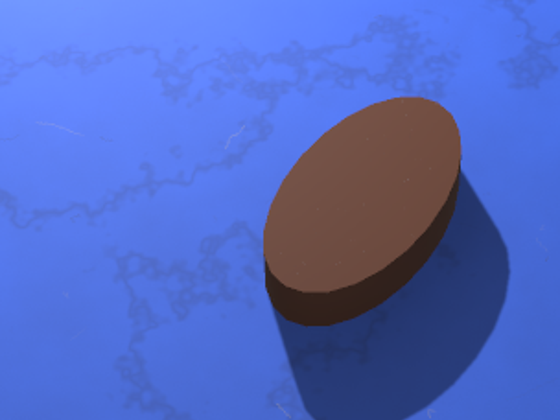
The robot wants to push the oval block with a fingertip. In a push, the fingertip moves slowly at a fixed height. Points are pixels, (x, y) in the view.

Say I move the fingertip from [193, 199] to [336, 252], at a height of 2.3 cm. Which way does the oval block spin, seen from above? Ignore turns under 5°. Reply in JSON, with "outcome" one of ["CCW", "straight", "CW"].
{"outcome": "CCW"}
